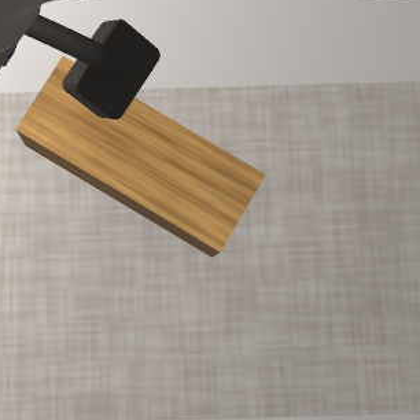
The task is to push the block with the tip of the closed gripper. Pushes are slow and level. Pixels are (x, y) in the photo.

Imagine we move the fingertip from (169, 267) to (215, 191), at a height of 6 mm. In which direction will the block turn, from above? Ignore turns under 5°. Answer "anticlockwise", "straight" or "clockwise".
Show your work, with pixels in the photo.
In the photo, it goes mostly up.
The center of mass is at (139, 159). Projected to the push's height, it's at (139, 164).
The push's line passes right of the center of mass.
Pushing up, right of the center of mass, turns it counterclockwise.
Answer: anticlockwise
